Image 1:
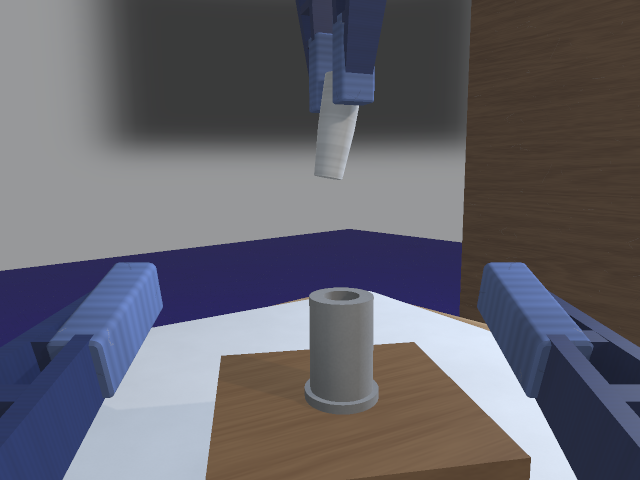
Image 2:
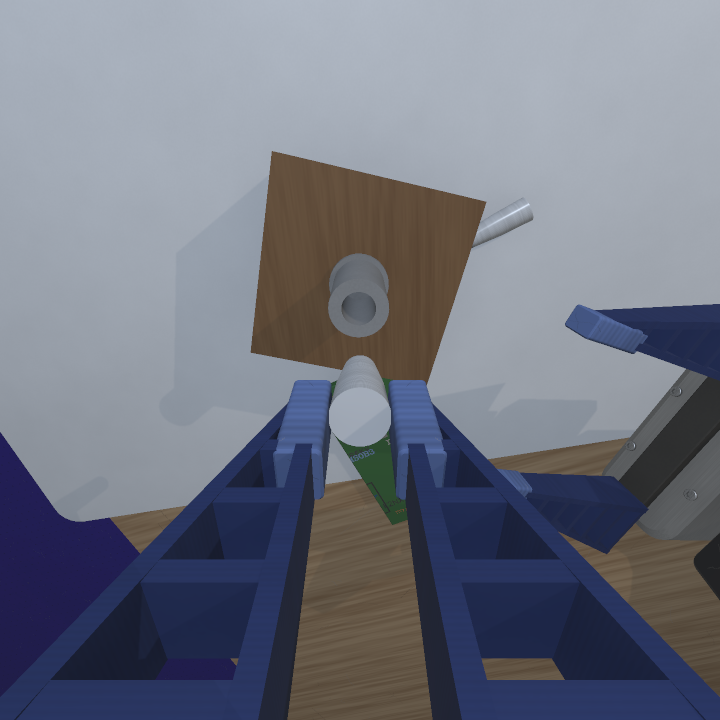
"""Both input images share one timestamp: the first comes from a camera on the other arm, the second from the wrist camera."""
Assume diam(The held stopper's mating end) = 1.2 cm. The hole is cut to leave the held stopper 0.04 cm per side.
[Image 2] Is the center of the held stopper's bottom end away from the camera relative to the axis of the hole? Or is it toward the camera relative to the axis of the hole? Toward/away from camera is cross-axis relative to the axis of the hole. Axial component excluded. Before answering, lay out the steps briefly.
Image 2: leading end at (359, 371), hole at (358, 309)
Image 1: leading end at (328, 177), hole at (341, 295)
Let g be the gap along the axis, d the offset away from image 2's camera, and s the offset to the right in image 2
s ≈ 0.5 mm
In image 2 it looks 17.3 mm out along the axis: 0.31 g + 0.95 d - 0.01 s = 17.3
In image 1 it looks 38.4 mm out along the axis: 0.96 g - 0.11 d - 0.24 s = 38.4
Solving: g = 40.7 mm, d = 4.9 mm
Answer: away

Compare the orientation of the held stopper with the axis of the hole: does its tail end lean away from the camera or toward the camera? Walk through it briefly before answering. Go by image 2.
If it were straight, the held stopper would be seen about 27° from end-on
It's seen about 16° from end-on
Its tail end leans 27 - 16 = 11° toward the camera, so its leading end points away from the camera
Answer: toward
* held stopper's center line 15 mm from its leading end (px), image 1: (335, 131)
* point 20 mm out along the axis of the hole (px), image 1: (341, 238)
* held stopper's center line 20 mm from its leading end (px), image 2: (359, 396)
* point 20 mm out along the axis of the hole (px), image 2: (358, 328)
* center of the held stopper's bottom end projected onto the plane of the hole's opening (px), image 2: (359, 321)
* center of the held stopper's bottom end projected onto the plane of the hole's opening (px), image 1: (328, 297)
